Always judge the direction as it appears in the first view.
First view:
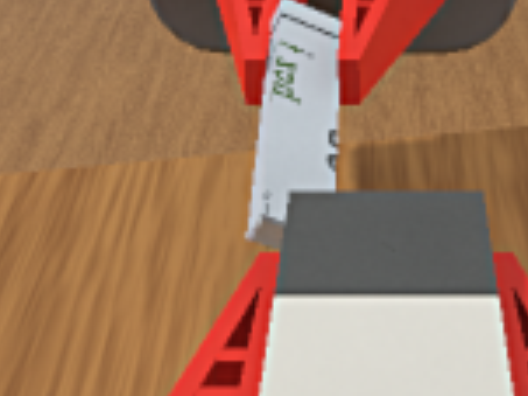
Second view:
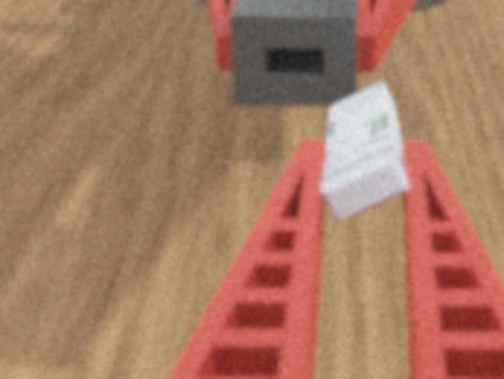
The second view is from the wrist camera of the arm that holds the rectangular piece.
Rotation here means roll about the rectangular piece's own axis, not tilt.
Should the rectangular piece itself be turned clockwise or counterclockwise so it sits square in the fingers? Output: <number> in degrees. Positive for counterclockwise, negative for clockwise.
26
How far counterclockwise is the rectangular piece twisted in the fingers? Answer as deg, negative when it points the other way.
-26
